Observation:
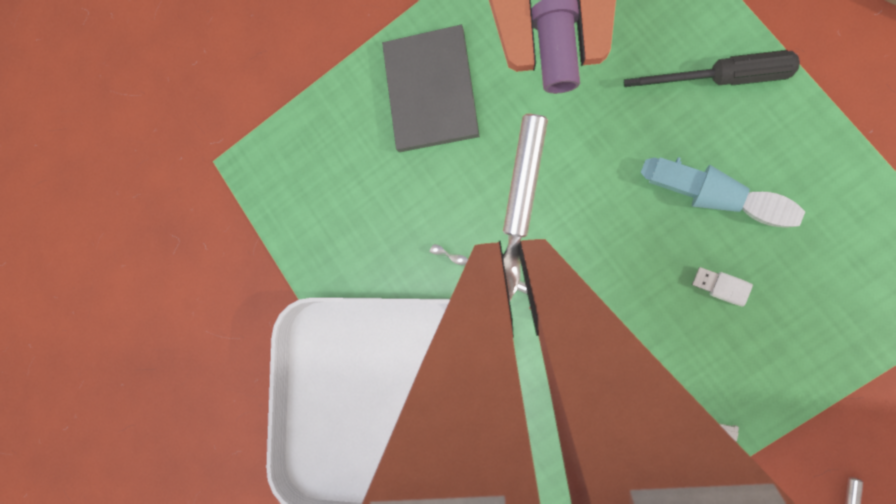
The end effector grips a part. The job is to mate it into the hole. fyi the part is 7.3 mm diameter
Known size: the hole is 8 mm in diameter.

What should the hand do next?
Swing the part's tail end 16° right and 10° towards the camera, pivoting on its leading end. Shift the part 8 mm right and 3 mm away from the camera. Then guide it straight in.
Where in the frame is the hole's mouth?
(561, 87)
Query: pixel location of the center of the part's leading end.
(535, 115)
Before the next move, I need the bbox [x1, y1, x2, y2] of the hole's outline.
[547, 81, 575, 92]
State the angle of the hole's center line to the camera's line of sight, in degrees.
70
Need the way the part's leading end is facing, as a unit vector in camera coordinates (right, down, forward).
[0.16, -0.98, -0.11]
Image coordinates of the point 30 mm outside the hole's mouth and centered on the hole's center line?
(571, 190)
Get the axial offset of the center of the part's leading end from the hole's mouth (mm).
8
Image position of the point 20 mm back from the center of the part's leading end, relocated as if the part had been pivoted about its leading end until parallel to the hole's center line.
(542, 185)
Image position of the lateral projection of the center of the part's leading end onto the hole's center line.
(564, 115)
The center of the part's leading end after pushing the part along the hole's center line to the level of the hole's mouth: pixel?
(533, 87)
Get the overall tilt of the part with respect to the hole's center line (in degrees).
18
